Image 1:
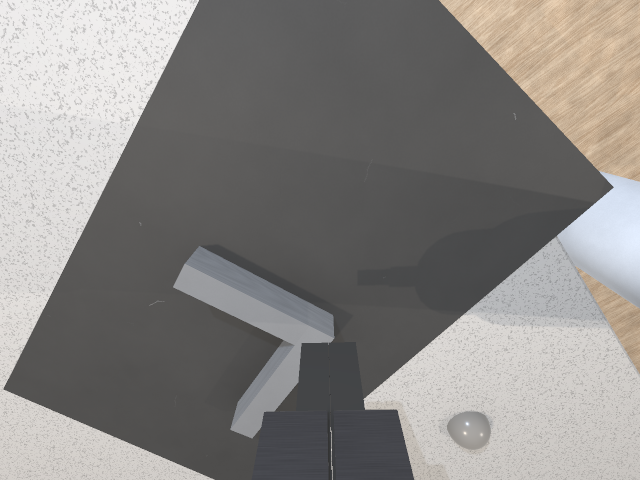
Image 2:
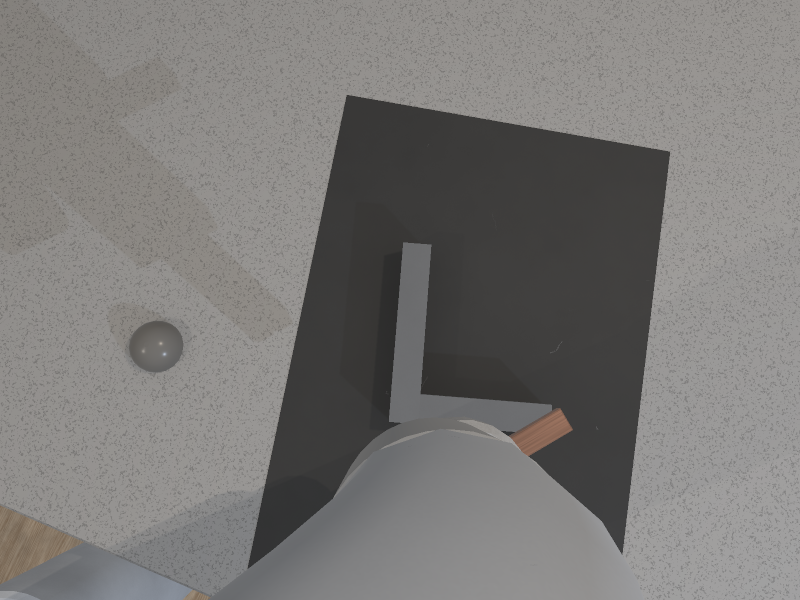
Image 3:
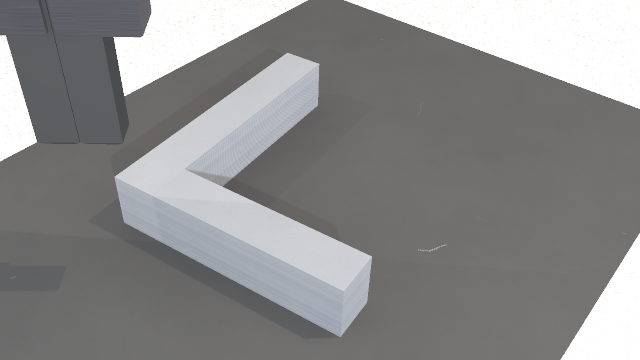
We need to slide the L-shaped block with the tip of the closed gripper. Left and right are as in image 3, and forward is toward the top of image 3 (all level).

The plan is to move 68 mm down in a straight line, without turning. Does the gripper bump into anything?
Yes.
